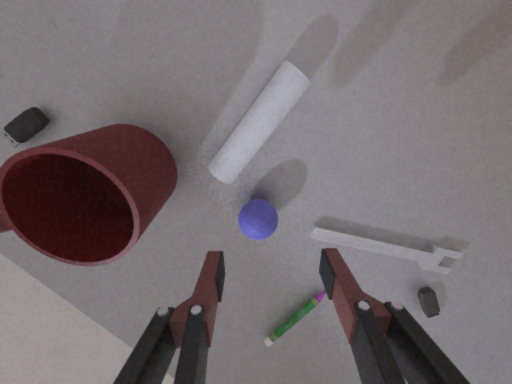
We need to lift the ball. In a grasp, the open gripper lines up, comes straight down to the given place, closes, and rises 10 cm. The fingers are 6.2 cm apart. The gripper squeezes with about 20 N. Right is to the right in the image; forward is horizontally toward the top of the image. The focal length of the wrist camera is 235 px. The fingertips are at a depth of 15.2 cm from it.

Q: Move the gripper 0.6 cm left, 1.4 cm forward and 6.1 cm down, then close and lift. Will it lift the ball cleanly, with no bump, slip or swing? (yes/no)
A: no

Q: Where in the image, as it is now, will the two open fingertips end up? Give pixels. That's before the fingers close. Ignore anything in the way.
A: (224, 200) and (296, 199)

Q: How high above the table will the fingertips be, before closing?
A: 2.3 cm
